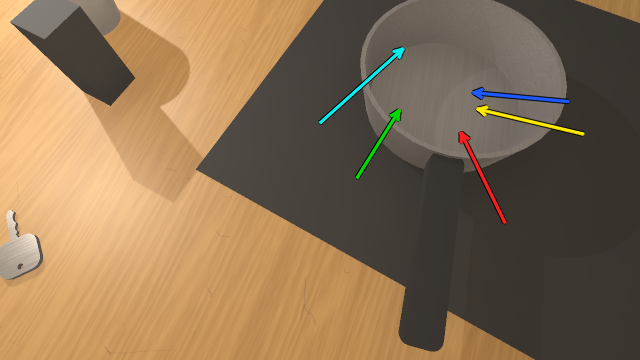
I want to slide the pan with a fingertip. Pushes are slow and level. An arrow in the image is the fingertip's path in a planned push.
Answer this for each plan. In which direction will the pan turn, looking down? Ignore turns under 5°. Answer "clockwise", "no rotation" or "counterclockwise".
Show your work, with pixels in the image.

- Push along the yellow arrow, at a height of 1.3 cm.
Center of mass: [447, 100]
Path: [582, 133] to [478, 109]
Looking along the push, its line passes 0.1 cm right of the center of mass.
That leaves almost no lever to turn it.
Answer: no rotation
